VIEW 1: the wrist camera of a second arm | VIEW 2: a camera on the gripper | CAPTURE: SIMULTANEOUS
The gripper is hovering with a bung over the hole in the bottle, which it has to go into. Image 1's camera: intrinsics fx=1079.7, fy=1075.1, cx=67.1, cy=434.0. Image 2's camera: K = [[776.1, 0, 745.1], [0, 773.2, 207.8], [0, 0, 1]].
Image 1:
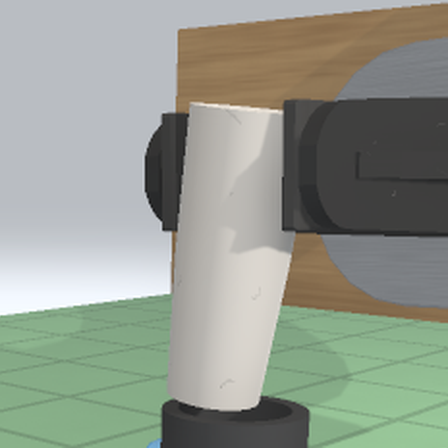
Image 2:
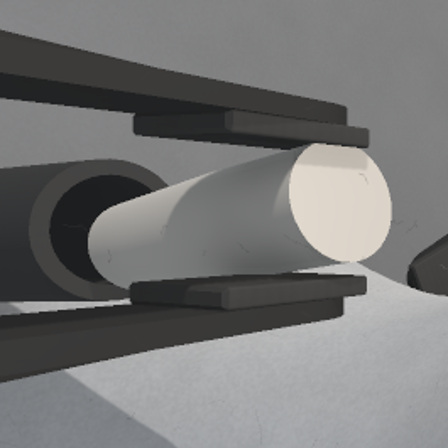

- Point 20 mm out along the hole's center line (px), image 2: [221, 224]
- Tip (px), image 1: [212, 395]
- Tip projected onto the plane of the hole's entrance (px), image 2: [129, 246]

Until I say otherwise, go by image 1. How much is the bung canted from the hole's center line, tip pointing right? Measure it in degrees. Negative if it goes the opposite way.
-6

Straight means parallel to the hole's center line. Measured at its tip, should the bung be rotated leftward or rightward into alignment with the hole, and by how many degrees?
Rightward, 6°

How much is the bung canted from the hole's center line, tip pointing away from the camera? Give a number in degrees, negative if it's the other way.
+5
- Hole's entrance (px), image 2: [113, 229]
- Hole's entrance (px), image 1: [235, 408]
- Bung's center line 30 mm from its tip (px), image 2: [303, 209]

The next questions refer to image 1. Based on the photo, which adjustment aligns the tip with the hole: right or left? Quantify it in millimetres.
Right, 3.0 mm

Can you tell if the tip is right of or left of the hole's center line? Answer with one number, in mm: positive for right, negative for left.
-3.0
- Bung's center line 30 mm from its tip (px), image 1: [245, 165]
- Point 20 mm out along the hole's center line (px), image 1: [242, 256]
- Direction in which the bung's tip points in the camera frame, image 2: [-0.94, 0.17, 0.31]
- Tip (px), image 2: [137, 245]
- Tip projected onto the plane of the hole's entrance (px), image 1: [212, 407]
